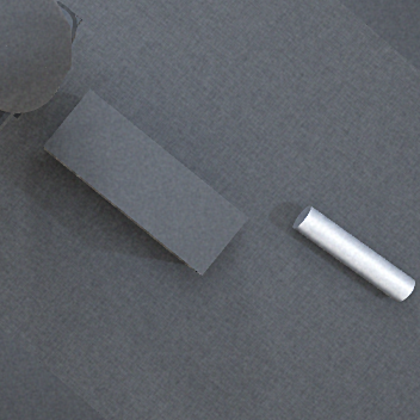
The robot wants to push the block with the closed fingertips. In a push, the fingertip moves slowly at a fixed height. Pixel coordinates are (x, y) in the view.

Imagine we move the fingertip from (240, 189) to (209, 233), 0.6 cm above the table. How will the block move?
It slides, and turns clockwise by about 25° (seen from above).
